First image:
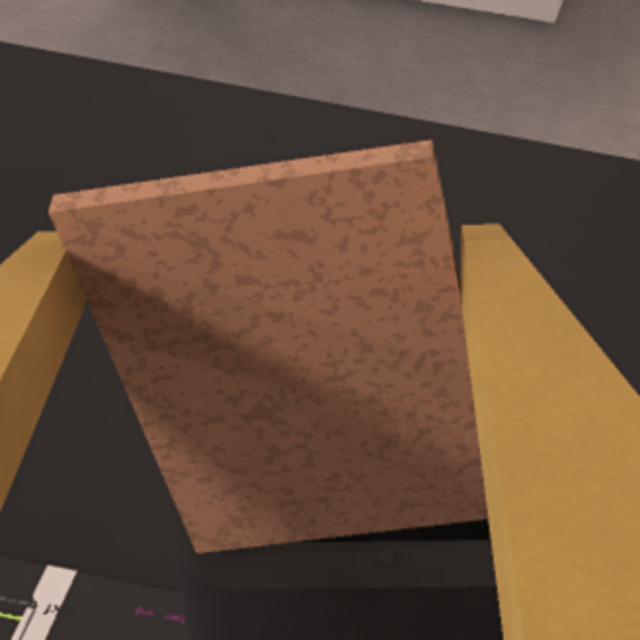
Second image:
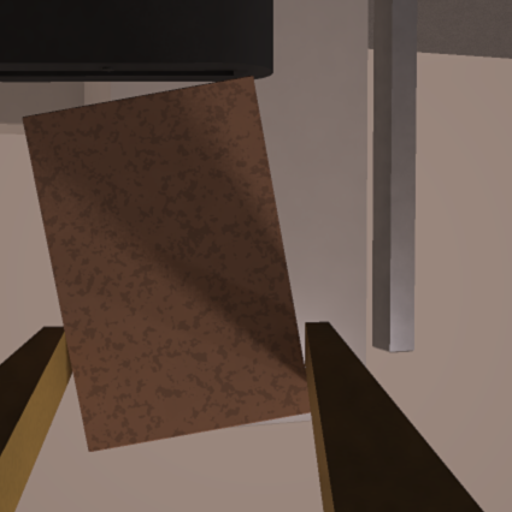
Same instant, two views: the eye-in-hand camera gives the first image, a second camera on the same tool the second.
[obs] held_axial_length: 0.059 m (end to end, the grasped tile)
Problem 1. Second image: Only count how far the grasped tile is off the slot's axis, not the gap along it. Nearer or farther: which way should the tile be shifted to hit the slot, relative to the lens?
Farther
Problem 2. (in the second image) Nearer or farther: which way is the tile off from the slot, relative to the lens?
Nearer
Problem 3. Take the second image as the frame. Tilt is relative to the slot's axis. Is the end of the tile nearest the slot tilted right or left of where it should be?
left
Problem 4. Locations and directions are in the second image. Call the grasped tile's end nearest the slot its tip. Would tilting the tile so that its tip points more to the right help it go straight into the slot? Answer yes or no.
yes
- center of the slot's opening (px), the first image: (385, 525)
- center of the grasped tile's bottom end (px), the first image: (348, 527)
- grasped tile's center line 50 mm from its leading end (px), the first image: (258, 239)
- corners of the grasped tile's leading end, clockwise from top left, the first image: (199, 536), (501, 500), (503, 517), (197, 554)
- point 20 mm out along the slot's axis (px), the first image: (386, 425)
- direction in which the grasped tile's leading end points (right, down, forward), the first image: [0.17, 0.77, 0.62]
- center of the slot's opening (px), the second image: (113, 73)
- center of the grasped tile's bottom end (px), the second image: (138, 97)
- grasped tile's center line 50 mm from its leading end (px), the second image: (192, 381)
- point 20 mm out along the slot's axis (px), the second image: (115, 188)
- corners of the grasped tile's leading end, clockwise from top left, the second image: (21, 116), (253, 74), (253, 77), (26, 118)
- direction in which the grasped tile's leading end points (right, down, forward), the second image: [-0.18, -0.98, -0.08]
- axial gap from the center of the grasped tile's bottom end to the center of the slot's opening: 0.46 cm
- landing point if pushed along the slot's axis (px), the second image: (138, 69)
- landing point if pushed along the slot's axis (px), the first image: (349, 549)
